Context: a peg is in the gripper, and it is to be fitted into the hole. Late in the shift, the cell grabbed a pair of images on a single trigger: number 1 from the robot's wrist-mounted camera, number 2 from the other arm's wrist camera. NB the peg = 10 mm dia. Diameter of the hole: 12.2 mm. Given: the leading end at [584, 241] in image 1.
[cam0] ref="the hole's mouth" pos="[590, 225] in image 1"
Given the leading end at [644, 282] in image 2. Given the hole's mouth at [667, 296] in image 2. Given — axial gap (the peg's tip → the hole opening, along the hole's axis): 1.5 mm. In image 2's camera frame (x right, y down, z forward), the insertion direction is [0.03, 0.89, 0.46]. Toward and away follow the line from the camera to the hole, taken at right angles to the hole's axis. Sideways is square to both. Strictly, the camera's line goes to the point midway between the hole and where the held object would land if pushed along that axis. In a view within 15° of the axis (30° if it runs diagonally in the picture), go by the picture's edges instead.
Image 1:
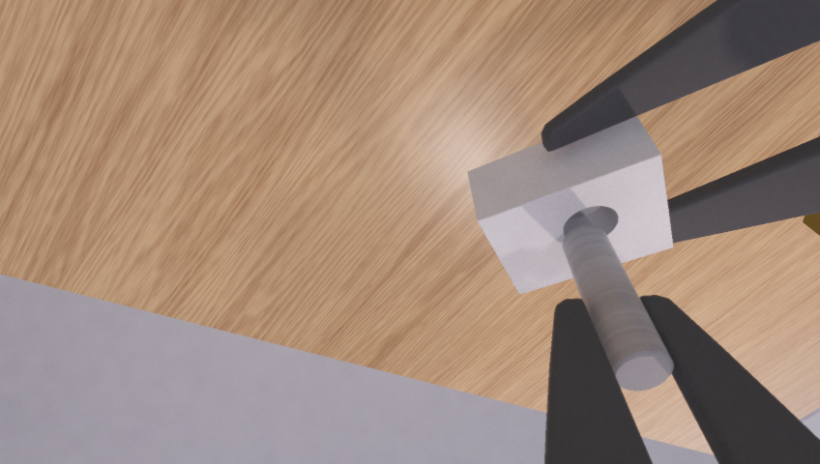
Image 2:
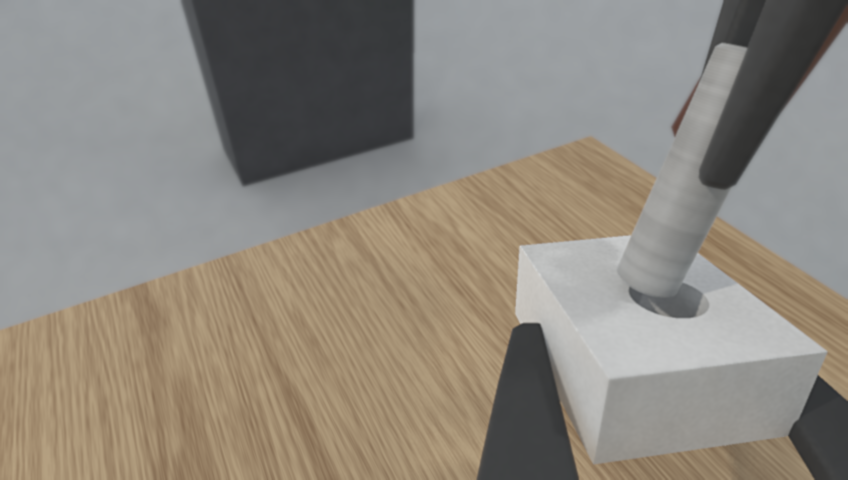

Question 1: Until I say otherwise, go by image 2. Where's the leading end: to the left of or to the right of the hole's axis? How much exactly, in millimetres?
4 mm left
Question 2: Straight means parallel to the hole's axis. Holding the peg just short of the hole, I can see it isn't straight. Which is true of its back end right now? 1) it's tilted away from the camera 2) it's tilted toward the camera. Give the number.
1
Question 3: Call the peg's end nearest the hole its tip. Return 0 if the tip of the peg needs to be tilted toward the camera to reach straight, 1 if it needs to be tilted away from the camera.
1
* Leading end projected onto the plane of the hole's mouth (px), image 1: [582, 236]
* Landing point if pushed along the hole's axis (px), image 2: [643, 290]
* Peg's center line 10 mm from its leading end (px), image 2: [670, 230]
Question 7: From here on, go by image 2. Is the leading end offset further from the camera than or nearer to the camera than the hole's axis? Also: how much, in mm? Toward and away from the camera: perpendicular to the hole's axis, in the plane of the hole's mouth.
0 mm
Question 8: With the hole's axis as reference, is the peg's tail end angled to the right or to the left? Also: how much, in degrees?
12 deg right
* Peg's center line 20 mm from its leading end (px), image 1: [610, 301]
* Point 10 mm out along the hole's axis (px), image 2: [680, 243]
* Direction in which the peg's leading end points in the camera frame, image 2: [-0.21, 0.87, 0.44]
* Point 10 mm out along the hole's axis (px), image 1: [604, 259]
